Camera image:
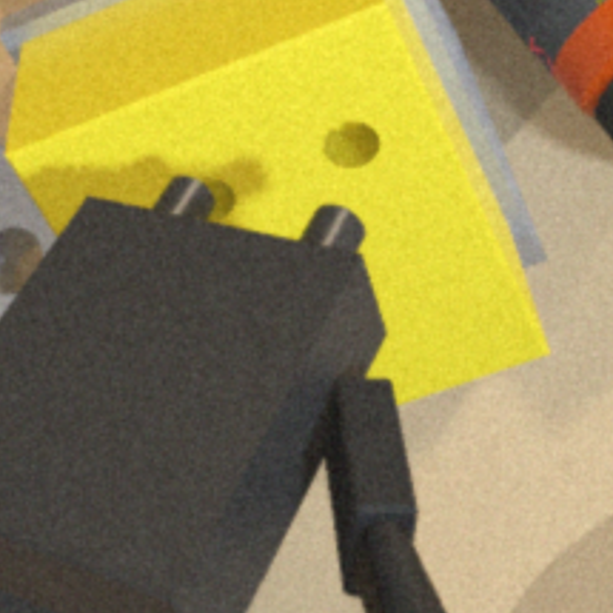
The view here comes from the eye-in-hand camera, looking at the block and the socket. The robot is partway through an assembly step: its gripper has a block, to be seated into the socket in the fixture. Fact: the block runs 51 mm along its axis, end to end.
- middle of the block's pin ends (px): (266, 205)
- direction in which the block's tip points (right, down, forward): [0.50, -0.62, 0.61]
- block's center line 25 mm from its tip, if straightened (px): (281, 351)
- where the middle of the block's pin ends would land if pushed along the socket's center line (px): (259, 138)

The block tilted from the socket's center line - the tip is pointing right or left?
right

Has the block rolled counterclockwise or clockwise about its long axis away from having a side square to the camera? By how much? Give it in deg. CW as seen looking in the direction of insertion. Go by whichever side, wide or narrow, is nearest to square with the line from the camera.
34.6° counterclockwise

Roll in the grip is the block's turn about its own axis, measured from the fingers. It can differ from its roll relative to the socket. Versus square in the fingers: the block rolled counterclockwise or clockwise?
counterclockwise

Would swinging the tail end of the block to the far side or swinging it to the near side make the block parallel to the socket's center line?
near side

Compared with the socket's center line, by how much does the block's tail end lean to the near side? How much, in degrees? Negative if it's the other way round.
-13.0

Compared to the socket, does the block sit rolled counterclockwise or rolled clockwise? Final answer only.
clockwise

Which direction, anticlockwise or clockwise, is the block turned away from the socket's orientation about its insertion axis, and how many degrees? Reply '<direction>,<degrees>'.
clockwise,10.9

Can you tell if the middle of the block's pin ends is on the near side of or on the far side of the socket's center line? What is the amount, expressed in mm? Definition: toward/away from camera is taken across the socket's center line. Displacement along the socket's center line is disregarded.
5.5 mm to the near side

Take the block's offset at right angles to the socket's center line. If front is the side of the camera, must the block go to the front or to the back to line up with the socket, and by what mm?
To the back, 5.5 mm.
